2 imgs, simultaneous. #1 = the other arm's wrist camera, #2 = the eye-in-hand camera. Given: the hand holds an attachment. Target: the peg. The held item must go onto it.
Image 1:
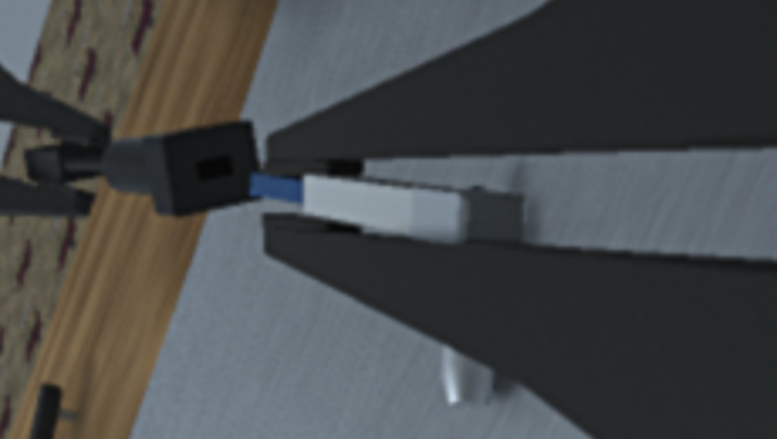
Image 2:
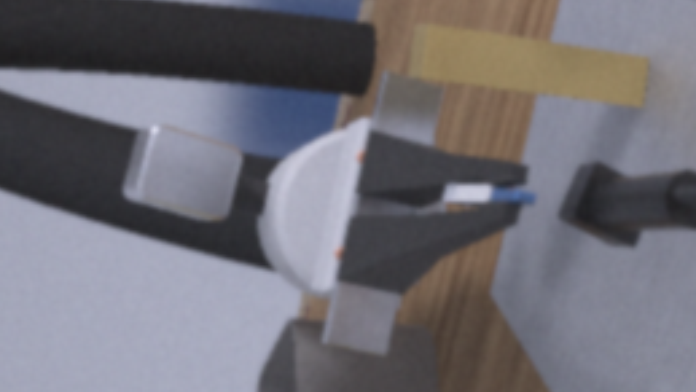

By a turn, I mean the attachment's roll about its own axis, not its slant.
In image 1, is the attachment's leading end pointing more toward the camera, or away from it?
toward
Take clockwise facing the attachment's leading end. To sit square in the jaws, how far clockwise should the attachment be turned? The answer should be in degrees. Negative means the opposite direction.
25.3
